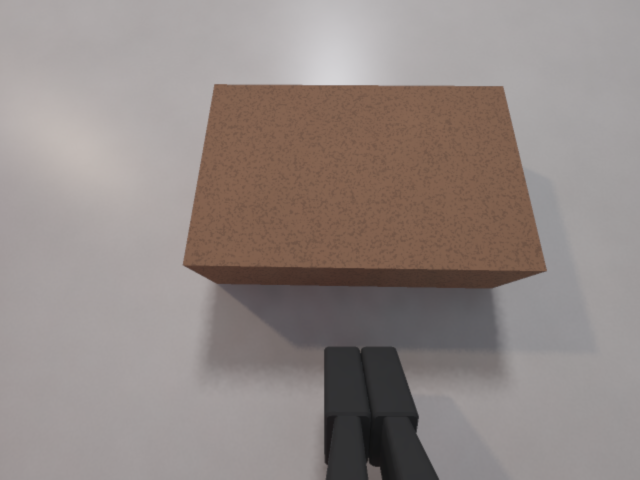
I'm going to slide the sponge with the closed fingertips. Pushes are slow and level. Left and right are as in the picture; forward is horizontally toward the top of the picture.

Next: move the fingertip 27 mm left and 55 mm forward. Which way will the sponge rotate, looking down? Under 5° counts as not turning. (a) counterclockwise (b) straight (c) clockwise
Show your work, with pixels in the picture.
The push goes from [359, 369] to [272, 193].
In the picture, it goes mostly up.
The center of mass is at [355, 188].
The push's line passes left of the center of mass.
Pushing up, left of the center of mass, turns it clockwise.
Answer: c
